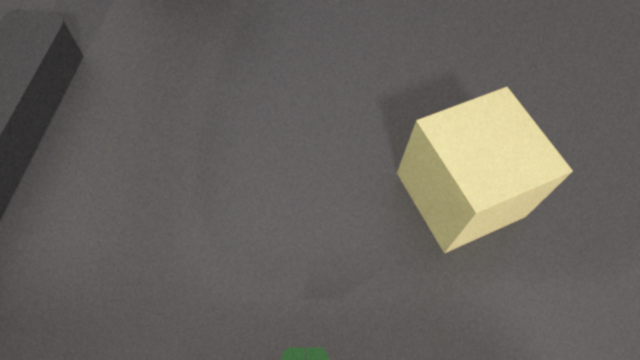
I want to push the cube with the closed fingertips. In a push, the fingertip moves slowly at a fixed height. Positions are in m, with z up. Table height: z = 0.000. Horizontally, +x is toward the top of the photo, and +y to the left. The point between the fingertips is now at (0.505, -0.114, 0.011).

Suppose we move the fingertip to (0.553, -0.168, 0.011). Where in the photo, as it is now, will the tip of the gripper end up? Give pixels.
(485, 189)

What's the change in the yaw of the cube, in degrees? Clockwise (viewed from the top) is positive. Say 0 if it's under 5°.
-38

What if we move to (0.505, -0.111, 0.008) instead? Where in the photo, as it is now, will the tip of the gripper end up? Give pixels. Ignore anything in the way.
(294, 355)

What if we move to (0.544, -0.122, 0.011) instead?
(335, 214)

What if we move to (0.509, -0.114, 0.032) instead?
(306, 317)

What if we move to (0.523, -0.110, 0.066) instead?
(286, 197)
